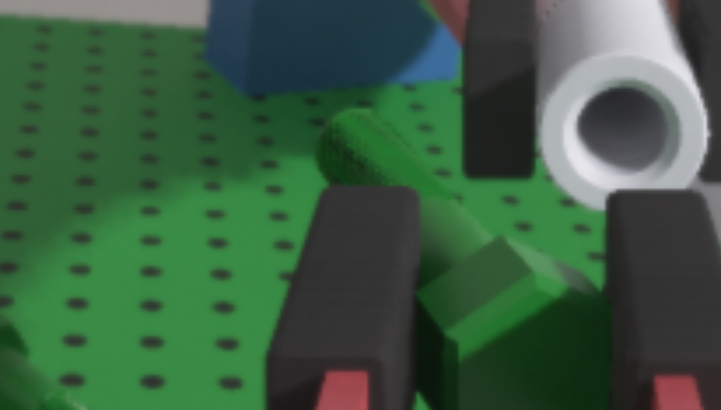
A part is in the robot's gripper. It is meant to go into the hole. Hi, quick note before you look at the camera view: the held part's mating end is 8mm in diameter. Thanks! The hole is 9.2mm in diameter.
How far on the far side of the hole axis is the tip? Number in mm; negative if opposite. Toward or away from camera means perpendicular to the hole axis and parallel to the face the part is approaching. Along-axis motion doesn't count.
-0.1
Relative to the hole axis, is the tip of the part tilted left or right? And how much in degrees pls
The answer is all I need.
left, 19.9°
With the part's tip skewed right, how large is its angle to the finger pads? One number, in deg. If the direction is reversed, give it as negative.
-19.9
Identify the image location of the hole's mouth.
(622, 135)
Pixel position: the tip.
(354, 146)
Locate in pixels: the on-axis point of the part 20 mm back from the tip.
(415, 223)
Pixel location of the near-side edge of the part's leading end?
(355, 107)
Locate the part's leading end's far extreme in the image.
(353, 185)
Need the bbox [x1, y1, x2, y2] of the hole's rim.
[575, 90, 668, 179]
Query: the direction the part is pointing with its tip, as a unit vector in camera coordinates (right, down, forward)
[-0.33, -0.25, 0.91]
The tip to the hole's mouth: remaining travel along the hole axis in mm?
8.4 mm
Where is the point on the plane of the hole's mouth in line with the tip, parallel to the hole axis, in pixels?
(362, 120)
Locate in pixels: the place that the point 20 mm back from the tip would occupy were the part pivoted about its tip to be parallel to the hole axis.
(330, 224)
